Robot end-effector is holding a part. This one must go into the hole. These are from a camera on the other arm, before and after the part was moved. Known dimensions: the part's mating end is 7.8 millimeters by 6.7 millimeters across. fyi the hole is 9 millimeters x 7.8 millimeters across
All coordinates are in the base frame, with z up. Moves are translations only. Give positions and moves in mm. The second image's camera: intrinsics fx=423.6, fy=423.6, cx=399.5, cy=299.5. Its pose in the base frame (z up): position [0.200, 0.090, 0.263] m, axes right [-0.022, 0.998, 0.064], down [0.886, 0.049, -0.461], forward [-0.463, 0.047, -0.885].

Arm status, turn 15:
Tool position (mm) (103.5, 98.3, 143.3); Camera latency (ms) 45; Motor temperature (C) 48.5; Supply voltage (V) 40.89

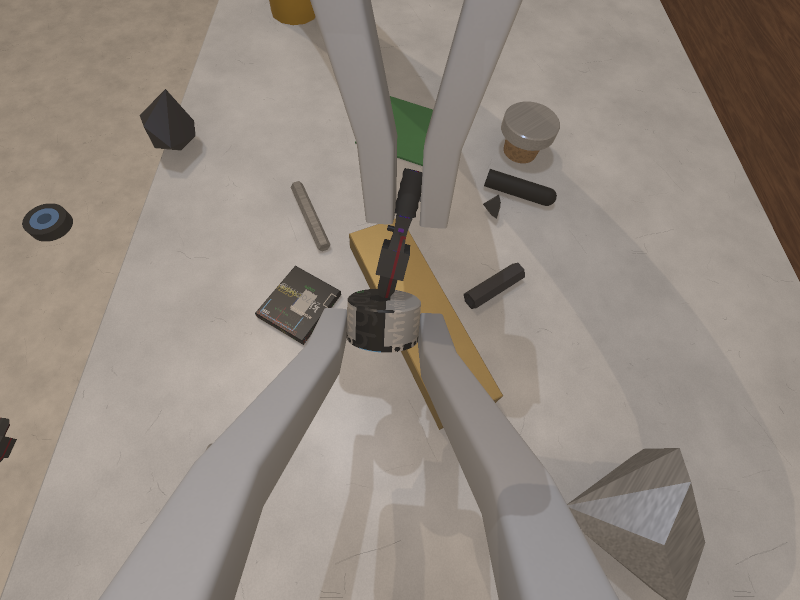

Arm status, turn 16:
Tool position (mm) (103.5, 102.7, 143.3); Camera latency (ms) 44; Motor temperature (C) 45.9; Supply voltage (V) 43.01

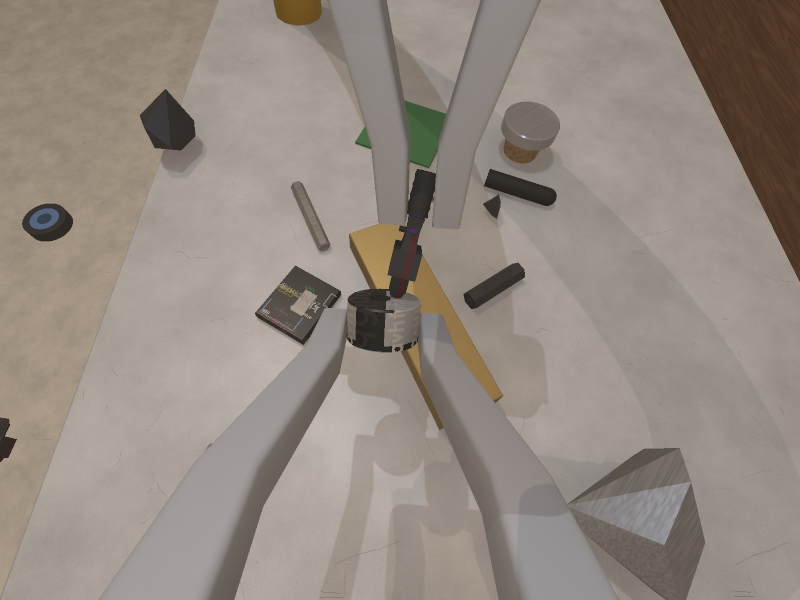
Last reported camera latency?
44 ms

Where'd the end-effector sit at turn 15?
(103.5, 98.3, 143.3)

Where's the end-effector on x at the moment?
103.5 mm
